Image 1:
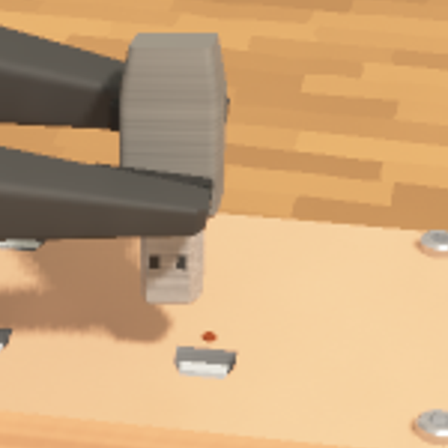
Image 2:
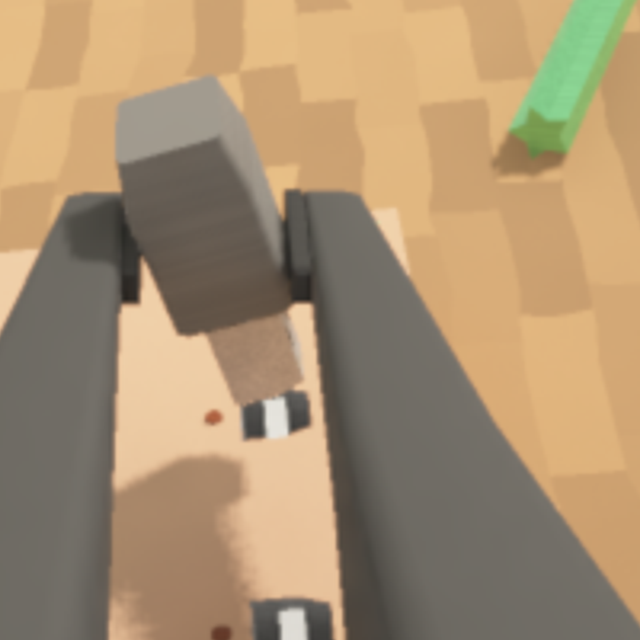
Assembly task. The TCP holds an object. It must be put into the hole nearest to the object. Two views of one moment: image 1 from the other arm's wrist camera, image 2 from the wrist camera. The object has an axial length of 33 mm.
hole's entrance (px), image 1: (204, 362)
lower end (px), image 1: (170, 296)
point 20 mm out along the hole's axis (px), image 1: (216, 228)
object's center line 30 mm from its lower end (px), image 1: (173, 63)
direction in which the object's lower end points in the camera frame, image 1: [0.03, 0.88, 0.48]
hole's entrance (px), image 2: (275, 412)
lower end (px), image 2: (268, 372)
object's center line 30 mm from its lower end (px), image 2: (176, 142)
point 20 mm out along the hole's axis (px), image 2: (255, 260)
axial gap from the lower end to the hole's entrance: 9.7 mm
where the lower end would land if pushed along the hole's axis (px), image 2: (278, 444)
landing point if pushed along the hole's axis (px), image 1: (166, 359)
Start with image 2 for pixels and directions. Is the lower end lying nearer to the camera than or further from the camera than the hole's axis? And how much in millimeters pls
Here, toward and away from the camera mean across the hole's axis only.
nearer, 5.2 mm
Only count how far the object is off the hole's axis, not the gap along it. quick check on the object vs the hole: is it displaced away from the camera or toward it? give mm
toward the camera, 5.2 mm
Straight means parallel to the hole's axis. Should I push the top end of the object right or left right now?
Right
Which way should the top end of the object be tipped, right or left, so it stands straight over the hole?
It should be tipped right.
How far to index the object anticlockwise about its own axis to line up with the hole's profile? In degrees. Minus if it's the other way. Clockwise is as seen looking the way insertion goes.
0
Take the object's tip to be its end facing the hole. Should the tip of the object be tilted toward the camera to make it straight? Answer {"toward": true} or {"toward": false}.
{"toward": true}
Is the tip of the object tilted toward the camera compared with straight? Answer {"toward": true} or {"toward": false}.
{"toward": false}
